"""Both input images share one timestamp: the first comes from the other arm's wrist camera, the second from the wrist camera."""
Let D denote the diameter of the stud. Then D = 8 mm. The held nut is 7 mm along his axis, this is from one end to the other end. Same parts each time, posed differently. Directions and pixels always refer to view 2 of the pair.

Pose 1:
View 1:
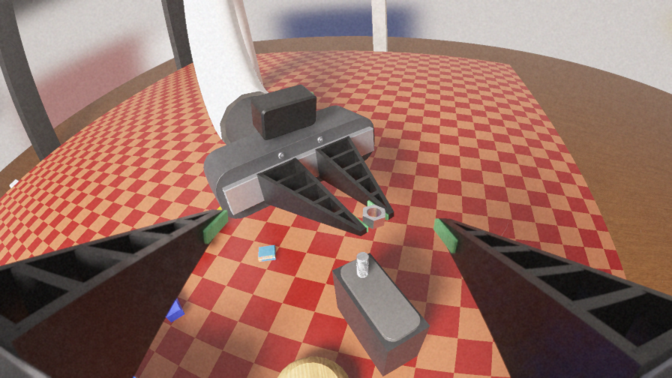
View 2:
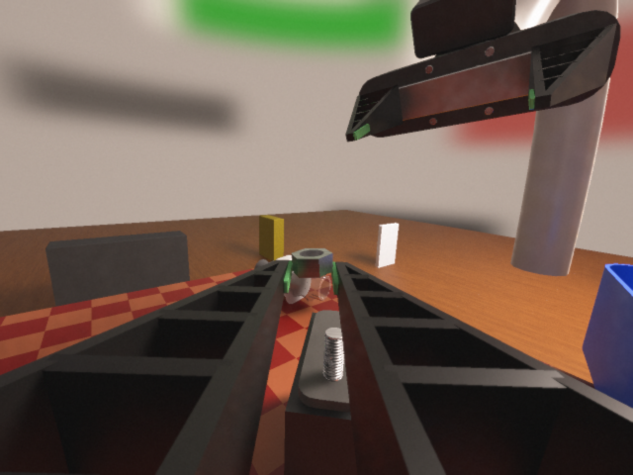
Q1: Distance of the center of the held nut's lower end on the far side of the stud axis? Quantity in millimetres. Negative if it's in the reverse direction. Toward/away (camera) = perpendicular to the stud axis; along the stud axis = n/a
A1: -1.9
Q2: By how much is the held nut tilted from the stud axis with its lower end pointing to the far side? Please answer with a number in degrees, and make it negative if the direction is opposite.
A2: 0
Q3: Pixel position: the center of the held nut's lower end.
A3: (312, 271)
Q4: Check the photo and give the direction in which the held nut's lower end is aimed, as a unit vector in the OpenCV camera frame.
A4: [0.05, 0.97, 0.22]

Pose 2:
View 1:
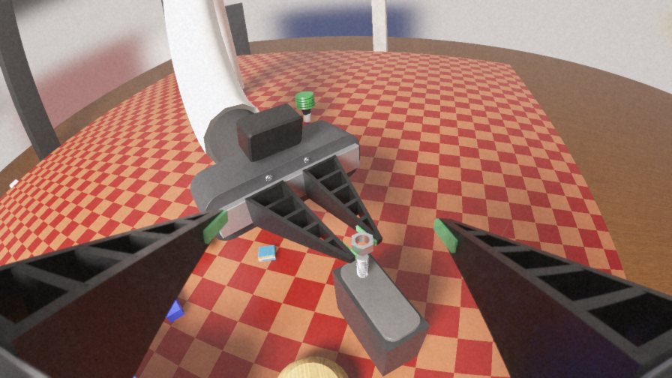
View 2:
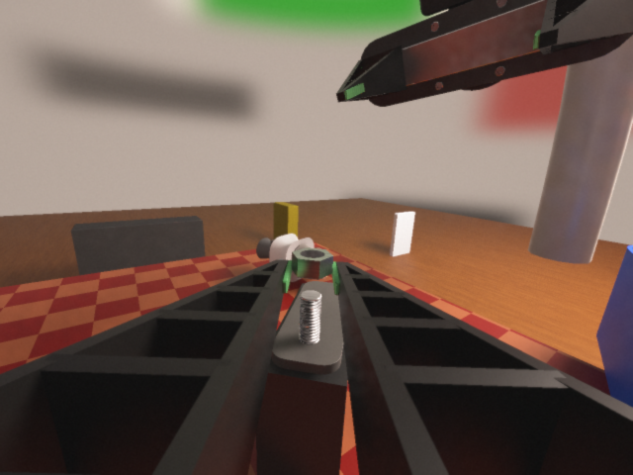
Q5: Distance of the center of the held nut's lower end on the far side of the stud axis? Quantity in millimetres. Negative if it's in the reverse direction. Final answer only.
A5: 0.0
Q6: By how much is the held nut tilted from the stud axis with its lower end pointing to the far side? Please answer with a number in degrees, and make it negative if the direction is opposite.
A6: 0
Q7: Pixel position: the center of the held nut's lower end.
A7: (311, 272)
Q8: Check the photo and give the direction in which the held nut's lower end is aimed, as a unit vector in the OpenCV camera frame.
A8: [-0.04, 0.96, 0.26]

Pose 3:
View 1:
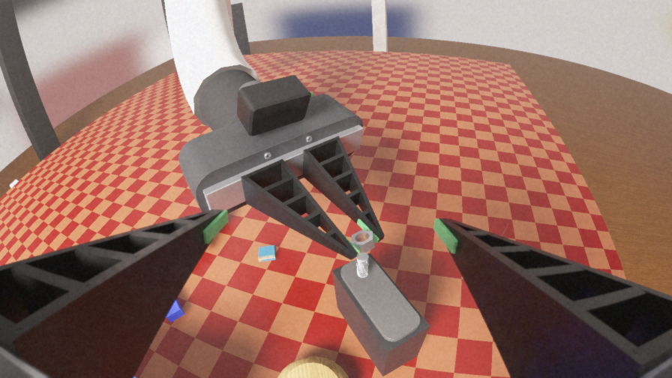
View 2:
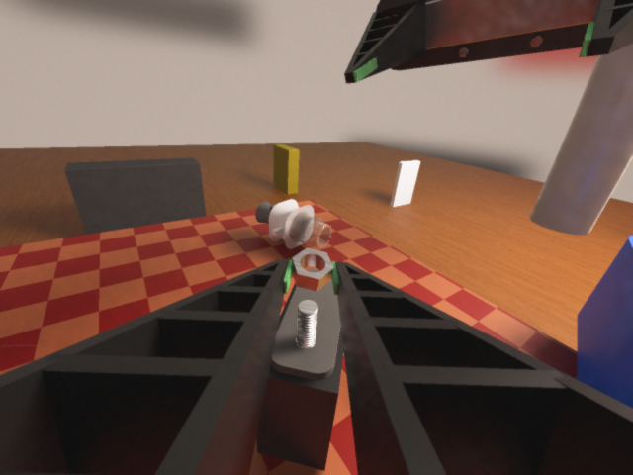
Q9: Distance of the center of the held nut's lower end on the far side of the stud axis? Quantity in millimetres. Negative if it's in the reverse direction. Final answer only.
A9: 2.2
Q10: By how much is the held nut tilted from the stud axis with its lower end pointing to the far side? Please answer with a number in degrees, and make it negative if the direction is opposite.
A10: 15
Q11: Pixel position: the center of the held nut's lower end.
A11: (310, 275)
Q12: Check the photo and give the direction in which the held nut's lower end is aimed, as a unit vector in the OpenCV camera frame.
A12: [-0.11, 0.74, 0.66]
